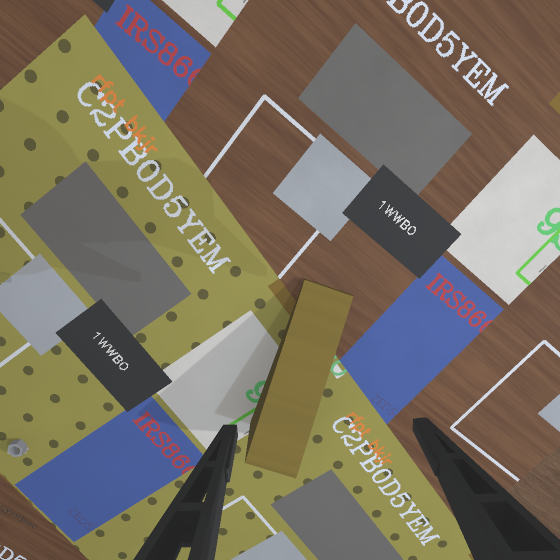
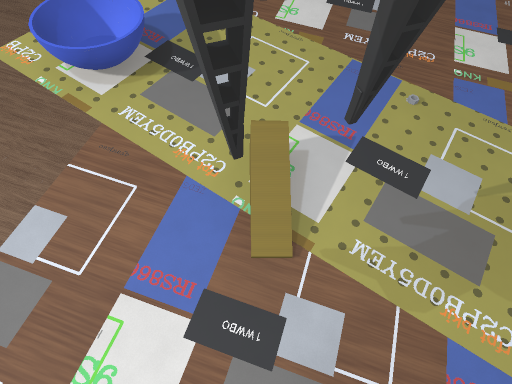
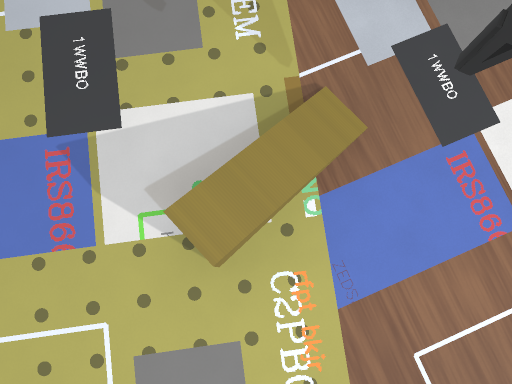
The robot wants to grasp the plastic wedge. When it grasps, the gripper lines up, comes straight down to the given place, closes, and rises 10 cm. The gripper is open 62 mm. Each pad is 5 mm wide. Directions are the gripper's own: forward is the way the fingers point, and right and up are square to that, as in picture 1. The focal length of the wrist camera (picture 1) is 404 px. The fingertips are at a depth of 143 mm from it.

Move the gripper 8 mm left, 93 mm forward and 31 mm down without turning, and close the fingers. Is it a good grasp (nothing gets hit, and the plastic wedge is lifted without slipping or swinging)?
Yes.

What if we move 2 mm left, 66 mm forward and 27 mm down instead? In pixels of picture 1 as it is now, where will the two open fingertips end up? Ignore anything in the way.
(252, 397) and (369, 393)

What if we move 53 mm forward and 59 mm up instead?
(241, 241) and (380, 235)
